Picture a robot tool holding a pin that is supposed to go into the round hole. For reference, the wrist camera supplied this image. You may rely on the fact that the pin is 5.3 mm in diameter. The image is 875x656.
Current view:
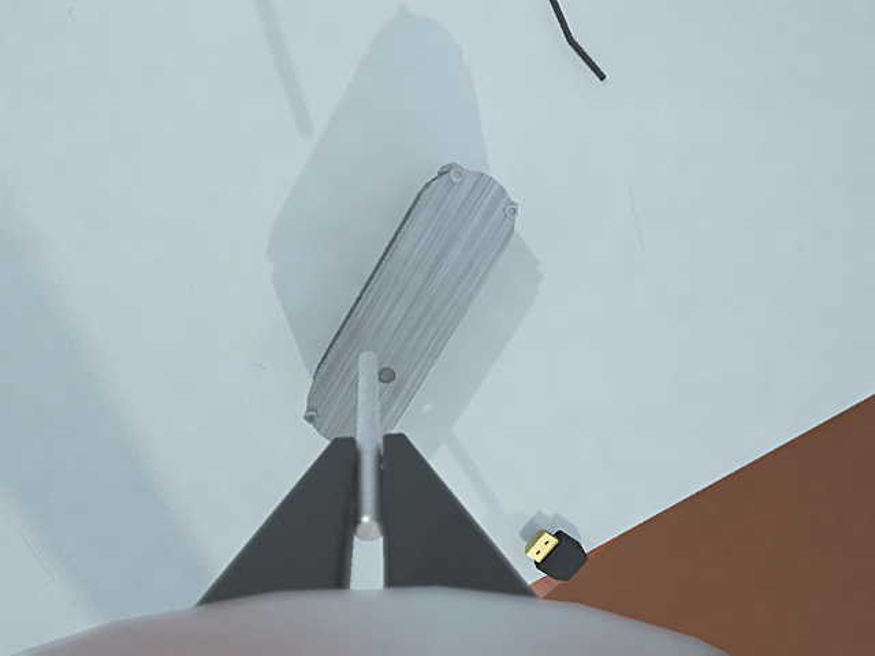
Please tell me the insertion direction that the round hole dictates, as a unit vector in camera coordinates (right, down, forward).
[-0.13, -0.26, 0.96]
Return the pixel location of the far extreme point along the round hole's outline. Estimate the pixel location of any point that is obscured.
[386, 383]
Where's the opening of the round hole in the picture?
[386, 375]
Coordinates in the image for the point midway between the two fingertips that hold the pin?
[370, 455]
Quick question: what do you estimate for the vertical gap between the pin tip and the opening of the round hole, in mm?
12.4 mm
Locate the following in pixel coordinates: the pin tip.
[368, 358]
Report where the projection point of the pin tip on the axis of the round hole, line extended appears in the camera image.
[387, 389]
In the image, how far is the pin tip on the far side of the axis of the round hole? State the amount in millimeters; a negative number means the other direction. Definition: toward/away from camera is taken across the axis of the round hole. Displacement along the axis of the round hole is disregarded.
-10.7
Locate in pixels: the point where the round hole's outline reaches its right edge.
[395, 375]
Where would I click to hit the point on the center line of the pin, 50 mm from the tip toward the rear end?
[368, 452]
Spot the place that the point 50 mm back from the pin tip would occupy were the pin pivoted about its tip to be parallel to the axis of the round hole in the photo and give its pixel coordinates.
[366, 435]
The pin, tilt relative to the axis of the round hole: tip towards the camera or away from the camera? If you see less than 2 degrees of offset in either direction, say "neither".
towards
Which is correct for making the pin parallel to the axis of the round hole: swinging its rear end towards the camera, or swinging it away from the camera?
towards
